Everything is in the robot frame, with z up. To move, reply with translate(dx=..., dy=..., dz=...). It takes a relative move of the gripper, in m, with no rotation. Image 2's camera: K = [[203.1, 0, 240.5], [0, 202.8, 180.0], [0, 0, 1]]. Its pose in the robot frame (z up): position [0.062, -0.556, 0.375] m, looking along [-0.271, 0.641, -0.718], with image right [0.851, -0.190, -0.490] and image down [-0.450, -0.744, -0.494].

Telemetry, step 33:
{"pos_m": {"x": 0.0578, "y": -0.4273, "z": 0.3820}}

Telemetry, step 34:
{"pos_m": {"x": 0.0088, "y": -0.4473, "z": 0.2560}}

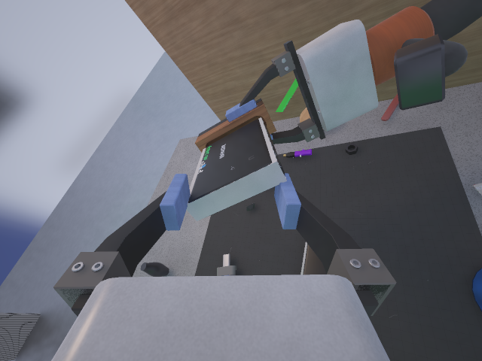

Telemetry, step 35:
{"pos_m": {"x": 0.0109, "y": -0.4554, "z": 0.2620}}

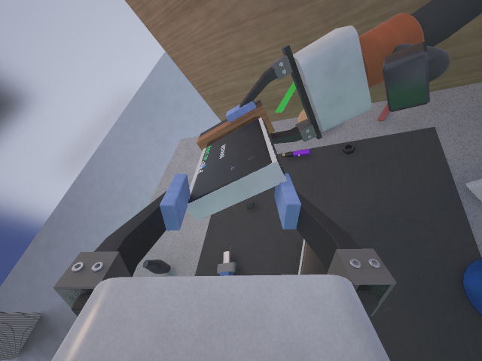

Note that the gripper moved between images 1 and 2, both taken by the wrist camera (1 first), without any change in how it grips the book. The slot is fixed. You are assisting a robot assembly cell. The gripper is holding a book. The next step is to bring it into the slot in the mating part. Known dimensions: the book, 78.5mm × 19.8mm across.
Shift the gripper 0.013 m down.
translate(dx=0.0000, dy=0.0000, dz=-0.0130)

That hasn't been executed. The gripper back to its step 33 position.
translate(dx=0.0469, dy=0.0281, dz=0.1200)
